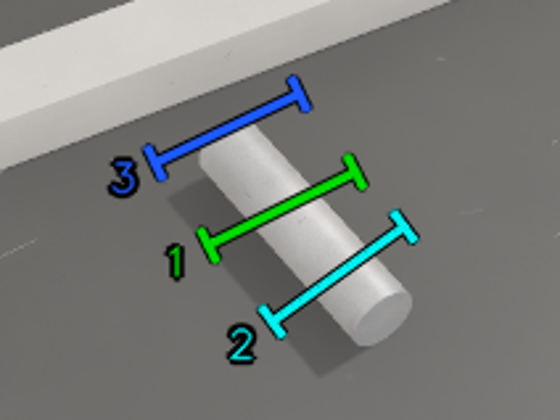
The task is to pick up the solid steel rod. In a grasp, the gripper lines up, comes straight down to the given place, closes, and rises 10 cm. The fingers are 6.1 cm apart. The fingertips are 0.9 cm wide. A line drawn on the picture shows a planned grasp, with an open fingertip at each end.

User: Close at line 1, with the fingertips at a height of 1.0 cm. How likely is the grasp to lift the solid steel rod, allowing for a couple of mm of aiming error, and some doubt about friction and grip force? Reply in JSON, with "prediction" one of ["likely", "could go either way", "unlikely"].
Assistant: {"prediction": "likely"}
